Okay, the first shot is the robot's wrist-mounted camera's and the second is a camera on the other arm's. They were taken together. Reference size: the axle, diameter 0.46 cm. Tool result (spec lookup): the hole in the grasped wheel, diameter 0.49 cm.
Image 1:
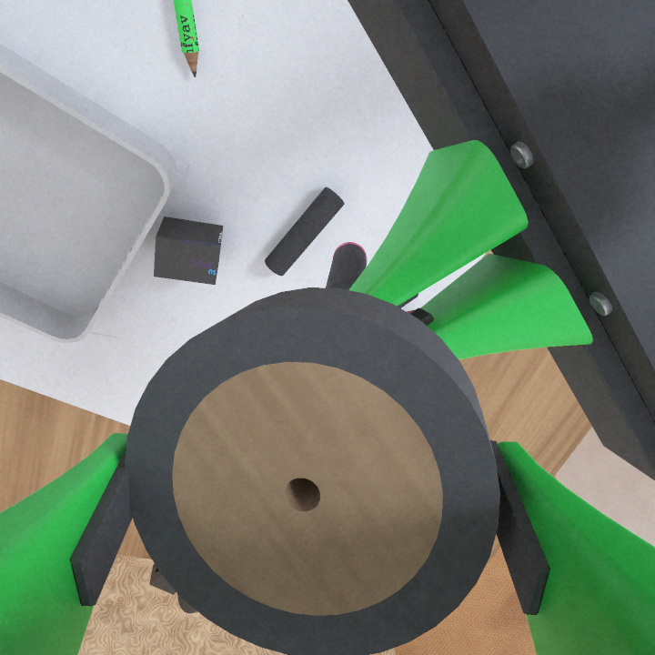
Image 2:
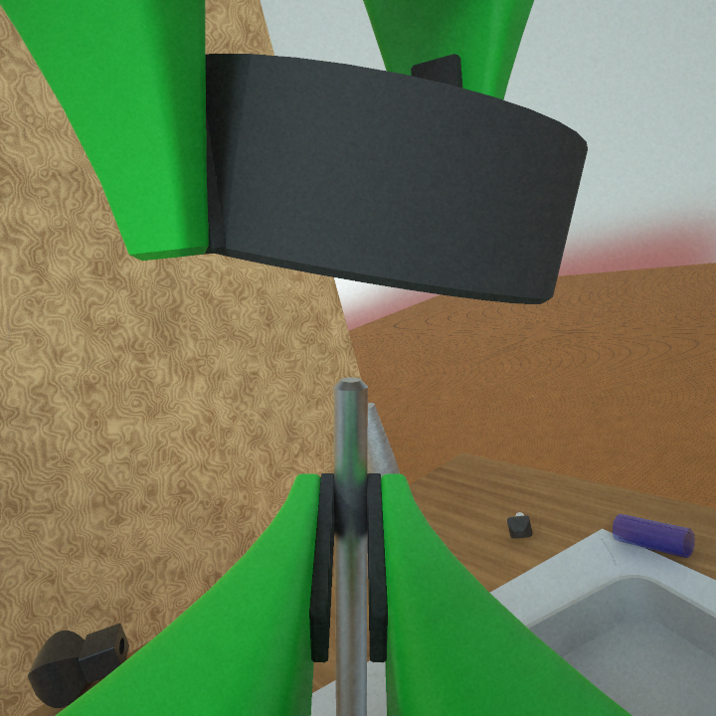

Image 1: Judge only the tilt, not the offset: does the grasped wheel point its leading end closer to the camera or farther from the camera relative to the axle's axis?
farther

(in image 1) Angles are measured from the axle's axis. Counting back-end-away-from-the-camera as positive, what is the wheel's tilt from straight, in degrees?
-7 degrees

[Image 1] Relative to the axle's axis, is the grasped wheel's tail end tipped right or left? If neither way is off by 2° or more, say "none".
left
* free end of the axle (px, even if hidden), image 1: x=331, y=397
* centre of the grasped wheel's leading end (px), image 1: x=324, y=441
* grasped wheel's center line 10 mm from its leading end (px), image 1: x=313, y=468
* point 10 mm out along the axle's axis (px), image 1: x=327, y=424
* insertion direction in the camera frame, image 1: [0.07, -0.35, 0.93]
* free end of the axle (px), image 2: x=350, y=379
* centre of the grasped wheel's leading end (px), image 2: x=350, y=265
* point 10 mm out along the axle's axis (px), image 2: x=350, y=305
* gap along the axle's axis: 0.0153 m
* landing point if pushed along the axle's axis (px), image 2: x=350, y=379
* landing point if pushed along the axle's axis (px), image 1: x=330, y=397
